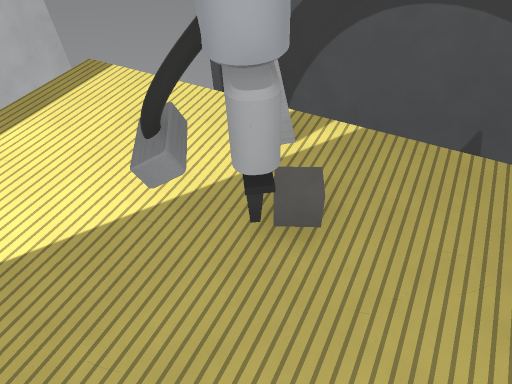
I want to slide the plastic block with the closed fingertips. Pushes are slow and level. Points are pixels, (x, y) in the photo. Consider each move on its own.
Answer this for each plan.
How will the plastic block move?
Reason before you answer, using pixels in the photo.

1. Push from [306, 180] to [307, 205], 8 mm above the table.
Center of mass: [297, 196]
Looking along the push, its line passes 10 mm left of the center of mass.
Pushing on the left turns it clockwise.
Answer: It slides, and turns clockwise by about 30° (seen from above).

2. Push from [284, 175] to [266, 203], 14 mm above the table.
Center of mass: [297, 196]
Looking along the push, its line passes 26 mm right of the center of mass.
Pushing on the right turns it counterclockwise.
Answer: It slides, and turns counterclockwise by about 45° (seen from above).

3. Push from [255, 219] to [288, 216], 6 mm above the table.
Center of mass: [297, 196]
Looking along the push, its line passes 9 mm right of the center of mass.
Pushing on the right turns it counterclockwise.
Answer: It slides, and turns counterclockwise by about 15° (seen from above).

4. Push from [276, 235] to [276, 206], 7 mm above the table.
Center of mass: [297, 196]
Looking along the push, its line passes 19 mm left of the center of mass.
Pushing on the left turns it clockwise.
Answer: It slides, and turns clockwise by about 40° (seen from above).

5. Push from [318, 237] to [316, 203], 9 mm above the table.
Center of mass: [297, 196]
Looking along the push, its line passes 18 mm right of the center of mass.
Pushing on the right turns it counterclockwise.
Answer: It slides, and turns counterclockwise by about 45° (seen from above).

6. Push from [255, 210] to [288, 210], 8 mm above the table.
Center of mass: [297, 196]
Looking along the push, its line passes 6 mm right of the center of mass.
Pushing on the right turns it counterclockwise.
Answer: It slides, and turns counterclockwise by about 10° (seen from above).
